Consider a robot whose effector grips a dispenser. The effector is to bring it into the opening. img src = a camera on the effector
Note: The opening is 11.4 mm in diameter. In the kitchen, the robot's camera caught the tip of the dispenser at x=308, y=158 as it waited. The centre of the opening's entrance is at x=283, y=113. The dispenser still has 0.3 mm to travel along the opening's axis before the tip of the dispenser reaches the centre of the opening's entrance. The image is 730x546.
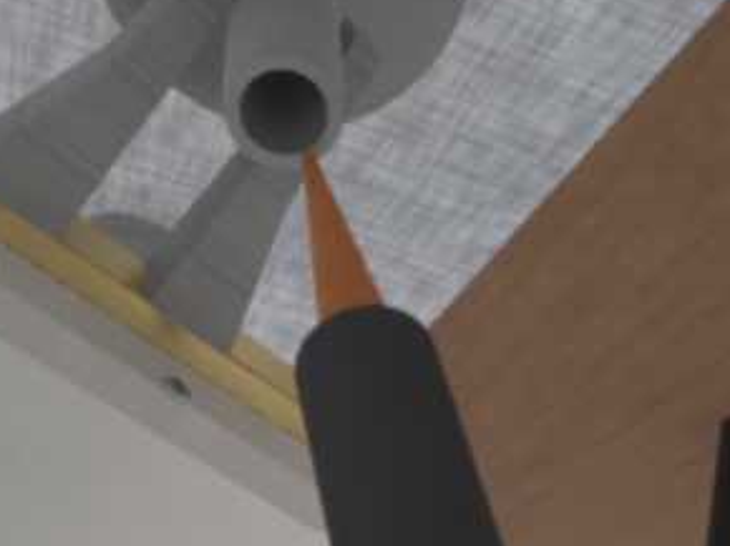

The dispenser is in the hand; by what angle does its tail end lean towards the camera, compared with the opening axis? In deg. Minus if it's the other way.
1
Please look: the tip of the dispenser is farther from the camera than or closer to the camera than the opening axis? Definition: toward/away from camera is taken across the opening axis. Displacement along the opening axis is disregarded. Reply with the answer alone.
Farther
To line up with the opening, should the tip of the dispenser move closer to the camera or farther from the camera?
Closer
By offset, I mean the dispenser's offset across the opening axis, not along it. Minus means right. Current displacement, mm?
-3 mm
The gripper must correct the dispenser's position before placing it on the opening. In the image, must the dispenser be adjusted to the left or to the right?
To the left
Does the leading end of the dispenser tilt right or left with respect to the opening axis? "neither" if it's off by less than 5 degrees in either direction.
Left
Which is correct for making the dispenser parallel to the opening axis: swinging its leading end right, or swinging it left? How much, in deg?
Right, 7 degrees
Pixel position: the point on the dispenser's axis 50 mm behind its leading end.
x=371, y=386
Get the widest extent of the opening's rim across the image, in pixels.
91 px
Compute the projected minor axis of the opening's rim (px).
84 px
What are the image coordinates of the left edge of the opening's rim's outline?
x=239, y=111
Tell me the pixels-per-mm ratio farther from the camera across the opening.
7.6
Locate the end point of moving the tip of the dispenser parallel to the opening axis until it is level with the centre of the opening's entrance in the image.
x=308, y=157
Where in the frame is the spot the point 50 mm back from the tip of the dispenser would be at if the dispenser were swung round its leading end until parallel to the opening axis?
x=313, y=393
